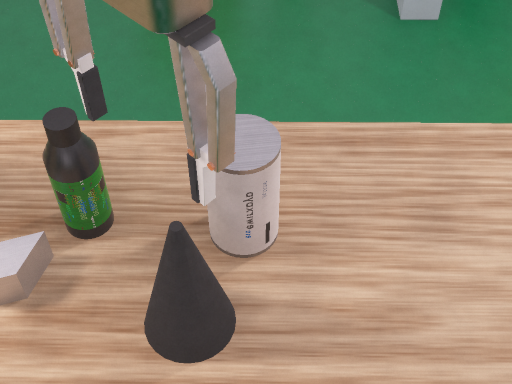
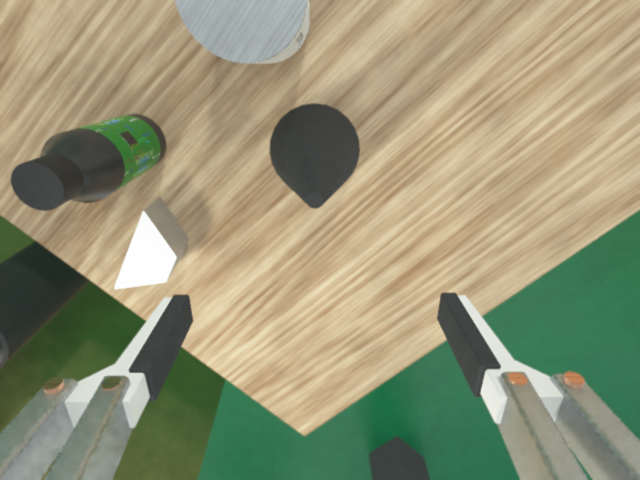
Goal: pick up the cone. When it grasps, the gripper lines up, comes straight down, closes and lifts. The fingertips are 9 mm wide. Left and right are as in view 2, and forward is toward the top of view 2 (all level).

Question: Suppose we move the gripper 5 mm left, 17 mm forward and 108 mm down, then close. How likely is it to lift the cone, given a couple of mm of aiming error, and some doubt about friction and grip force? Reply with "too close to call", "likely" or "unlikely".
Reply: likely

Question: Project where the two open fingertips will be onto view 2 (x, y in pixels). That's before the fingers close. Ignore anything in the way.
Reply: (230, 183) and (382, 182)

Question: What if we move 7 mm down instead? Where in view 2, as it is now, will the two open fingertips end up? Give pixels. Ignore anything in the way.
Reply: (197, 297) and (432, 295)

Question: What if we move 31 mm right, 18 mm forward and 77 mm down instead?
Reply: (286, 196) and (458, 196)

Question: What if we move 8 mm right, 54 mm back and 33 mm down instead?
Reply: (240, 358) and (421, 357)

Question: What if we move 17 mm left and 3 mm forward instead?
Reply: (145, 301) and (395, 299)

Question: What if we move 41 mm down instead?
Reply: (216, 258) and (412, 257)

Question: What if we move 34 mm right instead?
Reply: (282, 307) and (527, 305)

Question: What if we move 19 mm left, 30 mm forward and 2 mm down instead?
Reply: (127, 233) and (394, 232)

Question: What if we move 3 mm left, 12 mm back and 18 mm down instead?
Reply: (200, 306) and (415, 304)
